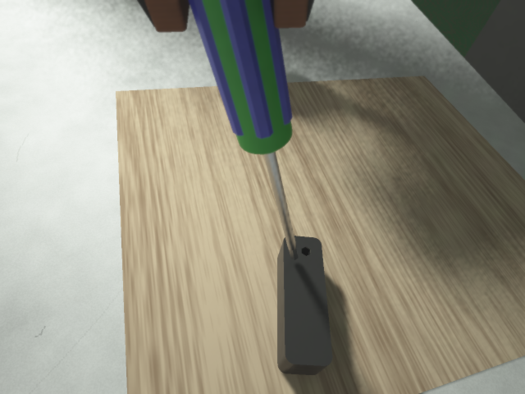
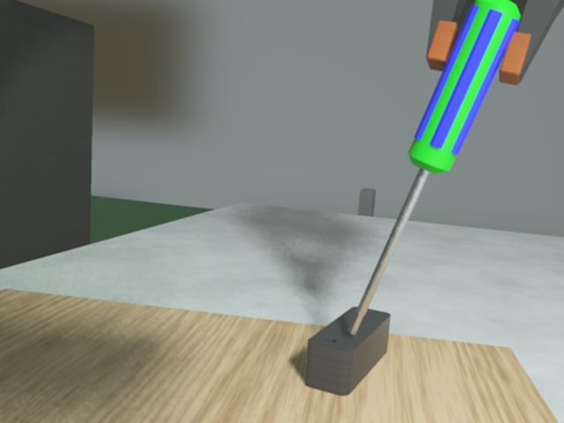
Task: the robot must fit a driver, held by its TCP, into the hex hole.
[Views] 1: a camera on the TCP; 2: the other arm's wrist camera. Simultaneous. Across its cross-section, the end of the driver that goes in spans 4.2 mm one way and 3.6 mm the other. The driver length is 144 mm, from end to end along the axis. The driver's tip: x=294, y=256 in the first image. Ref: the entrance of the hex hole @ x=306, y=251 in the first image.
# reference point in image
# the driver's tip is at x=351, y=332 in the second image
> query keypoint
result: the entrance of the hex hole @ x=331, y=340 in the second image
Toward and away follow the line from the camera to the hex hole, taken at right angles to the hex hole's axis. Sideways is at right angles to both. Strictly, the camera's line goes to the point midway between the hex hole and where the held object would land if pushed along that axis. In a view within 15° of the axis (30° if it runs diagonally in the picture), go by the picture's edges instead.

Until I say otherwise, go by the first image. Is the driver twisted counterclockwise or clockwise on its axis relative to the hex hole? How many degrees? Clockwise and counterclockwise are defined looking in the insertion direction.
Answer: Hard to tell from this view: probably between 17 deg clockwise and 16 deg counterclockwise. A closer look or another angle would help.
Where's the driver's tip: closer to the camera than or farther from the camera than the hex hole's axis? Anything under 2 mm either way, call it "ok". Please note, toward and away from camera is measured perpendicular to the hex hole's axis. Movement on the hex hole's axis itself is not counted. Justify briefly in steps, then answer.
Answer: The first image: tip at x=294, y=256, hex hole at x=306, y=251
The second image: tip at x=351, y=332, hex hole at x=331, y=340
Let g be the gap along the axis, d the offset away from the first image's camera, and s the offset to the right in the first image
s ≈ -4.2 mm
In the first image it looks -4.9 mm out along the axis: 0.54 g + 0.84 d + 0.02 s = -4.9
In the second image it looks 4.2 mm out along the axis: 0.94 g - 0.25 d + 0.24 s = 4.2
Solving: g = 3.4 mm, d = -7.9 mm
Answer: closer
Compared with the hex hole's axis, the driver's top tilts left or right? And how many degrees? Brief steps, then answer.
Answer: Tip at x=294, y=256
50 mm back along its center line: x=279, y=194
If it were straight, that would be at x=321, y=194
The difference has a component of 37.6 px left
At about 2.59 px/mm, that's 37.6 / 2.59 = 14.5 mm
Its top leans asin(14.5 / 50) = 17° that way, so its tip points right
Answer: 17 deg left
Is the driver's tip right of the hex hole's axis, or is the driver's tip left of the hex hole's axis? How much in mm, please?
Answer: 4.2 mm left
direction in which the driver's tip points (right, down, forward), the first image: [0.19, 0.62, 0.76]
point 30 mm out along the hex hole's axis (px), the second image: x=336, y=272
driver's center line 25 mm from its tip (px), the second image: x=374, y=282
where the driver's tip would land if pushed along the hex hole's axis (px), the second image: x=351, y=339
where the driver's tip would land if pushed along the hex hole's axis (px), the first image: x=293, y=259
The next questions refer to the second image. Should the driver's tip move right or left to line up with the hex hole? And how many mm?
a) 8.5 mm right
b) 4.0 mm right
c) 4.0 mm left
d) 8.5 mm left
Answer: d
